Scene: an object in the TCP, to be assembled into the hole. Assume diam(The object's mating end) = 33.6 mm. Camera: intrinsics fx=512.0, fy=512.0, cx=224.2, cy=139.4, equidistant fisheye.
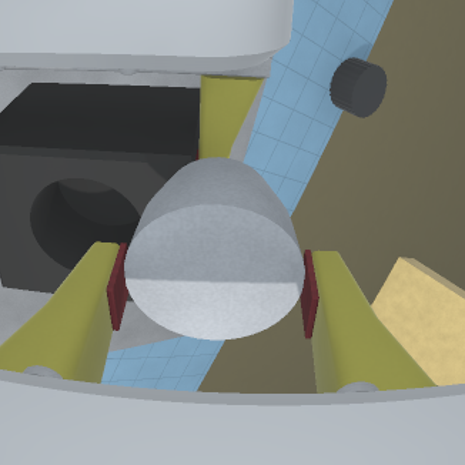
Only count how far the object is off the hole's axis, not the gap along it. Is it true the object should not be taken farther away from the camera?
No
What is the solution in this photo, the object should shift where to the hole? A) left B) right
A
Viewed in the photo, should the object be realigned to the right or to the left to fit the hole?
Left
